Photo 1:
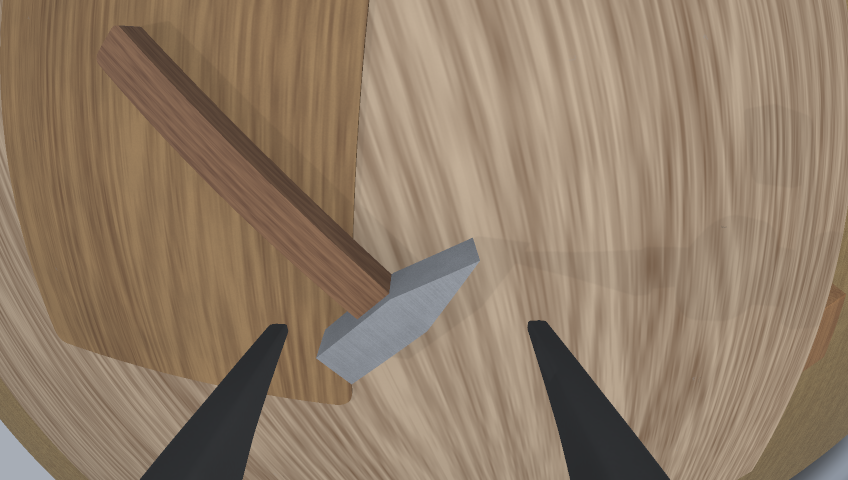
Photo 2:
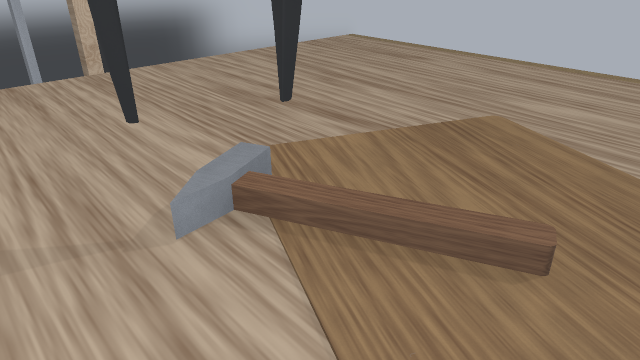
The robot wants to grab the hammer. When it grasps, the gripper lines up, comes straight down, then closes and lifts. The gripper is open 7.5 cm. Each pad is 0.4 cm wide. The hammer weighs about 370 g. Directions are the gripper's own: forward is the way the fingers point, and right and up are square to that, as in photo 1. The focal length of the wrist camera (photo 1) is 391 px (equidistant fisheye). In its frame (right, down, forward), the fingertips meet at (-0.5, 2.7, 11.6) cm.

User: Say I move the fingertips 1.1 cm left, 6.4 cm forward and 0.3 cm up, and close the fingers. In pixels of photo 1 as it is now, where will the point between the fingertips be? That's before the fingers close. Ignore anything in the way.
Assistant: (385, 236)

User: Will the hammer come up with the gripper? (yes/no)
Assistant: no

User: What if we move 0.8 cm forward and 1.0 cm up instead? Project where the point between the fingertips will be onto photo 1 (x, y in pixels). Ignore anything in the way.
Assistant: (405, 286)

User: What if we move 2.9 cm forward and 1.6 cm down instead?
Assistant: (409, 316)

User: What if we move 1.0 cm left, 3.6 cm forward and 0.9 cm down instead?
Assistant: (384, 292)

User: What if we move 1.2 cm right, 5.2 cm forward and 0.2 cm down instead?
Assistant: (436, 258)

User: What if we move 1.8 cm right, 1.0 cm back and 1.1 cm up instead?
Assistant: (470, 317)

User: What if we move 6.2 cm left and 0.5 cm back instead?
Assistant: (214, 333)

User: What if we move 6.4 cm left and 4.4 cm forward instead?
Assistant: (259, 264)
